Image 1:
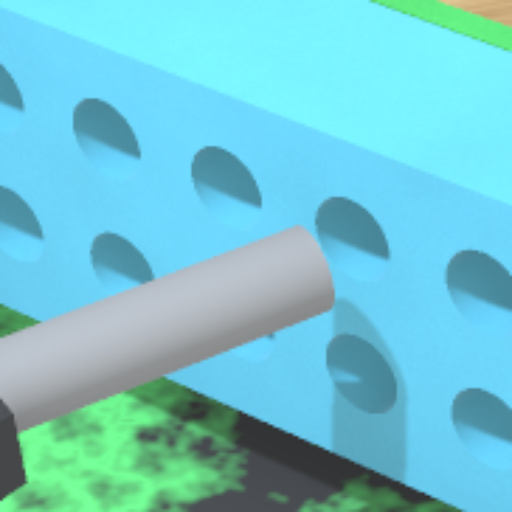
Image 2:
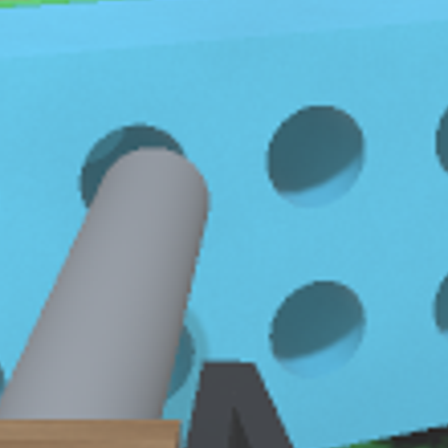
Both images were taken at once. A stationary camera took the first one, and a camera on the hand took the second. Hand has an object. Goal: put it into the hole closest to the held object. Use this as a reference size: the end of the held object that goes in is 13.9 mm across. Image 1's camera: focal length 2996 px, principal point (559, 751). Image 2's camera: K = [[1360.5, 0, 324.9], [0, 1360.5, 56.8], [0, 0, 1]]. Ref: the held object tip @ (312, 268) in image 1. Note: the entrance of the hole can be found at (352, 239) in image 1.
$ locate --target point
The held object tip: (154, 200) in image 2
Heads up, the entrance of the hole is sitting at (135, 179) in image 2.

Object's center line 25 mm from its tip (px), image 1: (167, 324)
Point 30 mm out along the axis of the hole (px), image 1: (227, 331)
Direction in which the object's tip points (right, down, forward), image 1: [0.84, -0.40, 0.36]
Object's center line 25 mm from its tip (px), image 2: (125, 283)
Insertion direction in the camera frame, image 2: [-0.37, -0.20, 0.91]
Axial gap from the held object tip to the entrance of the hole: 10 mm
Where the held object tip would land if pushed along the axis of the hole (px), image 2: (134, 178)
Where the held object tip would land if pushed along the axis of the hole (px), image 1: (352, 239)
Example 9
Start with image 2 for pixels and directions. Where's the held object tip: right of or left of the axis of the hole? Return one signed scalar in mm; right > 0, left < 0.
0
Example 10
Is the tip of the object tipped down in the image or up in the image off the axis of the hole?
Up
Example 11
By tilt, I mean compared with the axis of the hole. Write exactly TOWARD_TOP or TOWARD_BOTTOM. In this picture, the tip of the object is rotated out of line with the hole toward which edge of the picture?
TOWARD_TOP
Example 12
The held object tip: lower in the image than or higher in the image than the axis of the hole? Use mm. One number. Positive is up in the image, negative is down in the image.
0
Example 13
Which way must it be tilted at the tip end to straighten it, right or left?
left
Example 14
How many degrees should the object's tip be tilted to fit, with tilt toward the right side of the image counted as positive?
-22°
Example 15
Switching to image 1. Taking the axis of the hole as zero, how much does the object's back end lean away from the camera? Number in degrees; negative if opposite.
17
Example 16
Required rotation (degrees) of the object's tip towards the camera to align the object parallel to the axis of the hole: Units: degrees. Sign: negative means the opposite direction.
-17
